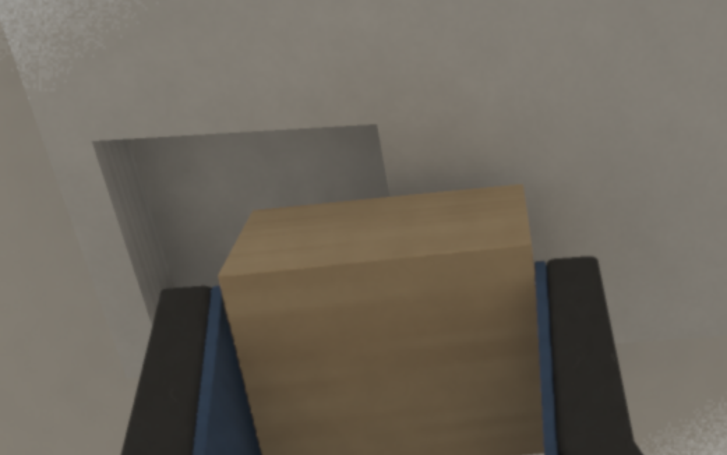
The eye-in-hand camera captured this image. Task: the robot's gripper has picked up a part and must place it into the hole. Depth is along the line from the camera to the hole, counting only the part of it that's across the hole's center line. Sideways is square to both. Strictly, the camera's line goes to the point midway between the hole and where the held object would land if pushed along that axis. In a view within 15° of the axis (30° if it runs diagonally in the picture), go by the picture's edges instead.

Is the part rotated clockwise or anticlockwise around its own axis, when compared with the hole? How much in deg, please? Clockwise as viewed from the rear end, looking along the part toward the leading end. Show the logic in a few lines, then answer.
Across its leading end, its midline runs from (274, 308) to (534, 280)
Matched to the hole, that would run from (274, 306) to (534, 281)
So it's rolled about 1° anticlockwise
So: 1° anticlockwise

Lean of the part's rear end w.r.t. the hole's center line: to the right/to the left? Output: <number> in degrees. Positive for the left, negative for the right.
0

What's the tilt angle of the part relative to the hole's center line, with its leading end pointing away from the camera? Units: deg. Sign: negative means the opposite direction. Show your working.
Leading end at (406, 294)
20 mm back along its center line: (396, 365)
If it were straight, that would be at (388, 388)
The difference has a component of 23.8 px nearer to the camera
At about 7.79 px/mm, that's 23.8 / 7.79 = 3.1 mm
Its rear end leans asin(3.1 / 20) = 9° that way, so its leading end points further from the camera
So: 9

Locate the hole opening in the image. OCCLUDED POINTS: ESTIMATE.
(260, 232)

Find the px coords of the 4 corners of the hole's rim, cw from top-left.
(91, 141), (376, 124), (410, 314), (154, 332)

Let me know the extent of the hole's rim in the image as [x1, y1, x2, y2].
[91, 124, 410, 332]

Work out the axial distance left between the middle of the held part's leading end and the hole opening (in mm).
5.5

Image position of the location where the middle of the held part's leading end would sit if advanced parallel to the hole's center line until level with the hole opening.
(410, 272)
